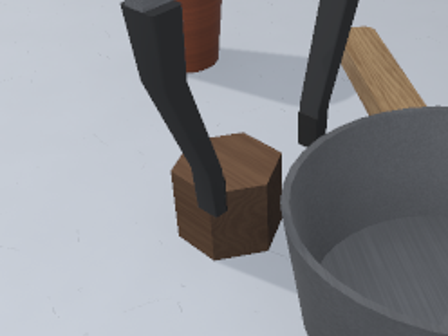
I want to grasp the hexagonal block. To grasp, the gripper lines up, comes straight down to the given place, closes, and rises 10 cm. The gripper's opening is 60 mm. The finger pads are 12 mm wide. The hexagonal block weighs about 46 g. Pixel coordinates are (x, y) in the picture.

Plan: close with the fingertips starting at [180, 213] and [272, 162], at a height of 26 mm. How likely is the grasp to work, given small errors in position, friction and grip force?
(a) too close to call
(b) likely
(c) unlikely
b
